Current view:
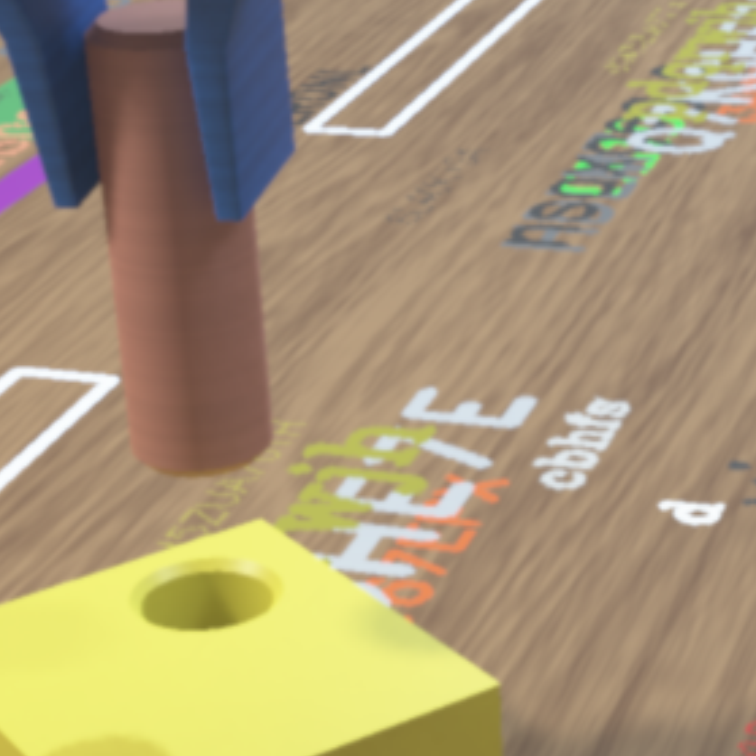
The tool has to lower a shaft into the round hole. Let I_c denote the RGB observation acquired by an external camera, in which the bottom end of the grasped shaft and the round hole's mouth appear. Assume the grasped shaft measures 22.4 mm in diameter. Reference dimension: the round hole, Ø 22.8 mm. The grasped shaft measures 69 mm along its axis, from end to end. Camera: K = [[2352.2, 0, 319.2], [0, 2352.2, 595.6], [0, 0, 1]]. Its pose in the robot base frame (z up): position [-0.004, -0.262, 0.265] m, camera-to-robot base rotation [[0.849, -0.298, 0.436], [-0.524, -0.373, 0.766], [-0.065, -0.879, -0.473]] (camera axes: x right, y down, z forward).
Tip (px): (203, 452)
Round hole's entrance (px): (206, 593)
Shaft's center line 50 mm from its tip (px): (173, 142)
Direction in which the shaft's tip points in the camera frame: [0.07, 0.88, 0.47]
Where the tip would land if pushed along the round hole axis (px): (221, 634)

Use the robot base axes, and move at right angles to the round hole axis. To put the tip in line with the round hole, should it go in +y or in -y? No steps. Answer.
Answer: +y

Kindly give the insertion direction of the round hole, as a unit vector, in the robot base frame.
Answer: [0.00, 0.00, -1.00]

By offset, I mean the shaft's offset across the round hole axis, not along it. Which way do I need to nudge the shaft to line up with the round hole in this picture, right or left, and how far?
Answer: Left, 1.8 mm

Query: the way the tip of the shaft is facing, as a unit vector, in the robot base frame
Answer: [0.00, 0.00, -1.00]

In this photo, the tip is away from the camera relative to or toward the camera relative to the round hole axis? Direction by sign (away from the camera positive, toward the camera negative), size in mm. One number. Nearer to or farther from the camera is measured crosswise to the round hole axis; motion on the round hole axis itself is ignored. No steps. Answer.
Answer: -14.9

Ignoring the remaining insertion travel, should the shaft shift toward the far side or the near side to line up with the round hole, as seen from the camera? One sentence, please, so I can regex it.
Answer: It should shift toward the far side.

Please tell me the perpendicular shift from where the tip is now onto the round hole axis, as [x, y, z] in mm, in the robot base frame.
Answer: [5.1, 14.1, 0.0]

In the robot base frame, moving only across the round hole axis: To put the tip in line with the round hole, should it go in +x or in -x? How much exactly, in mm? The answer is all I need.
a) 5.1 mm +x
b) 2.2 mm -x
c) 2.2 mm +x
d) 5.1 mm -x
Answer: a

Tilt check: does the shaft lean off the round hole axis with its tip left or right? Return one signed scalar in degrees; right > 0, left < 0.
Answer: 0
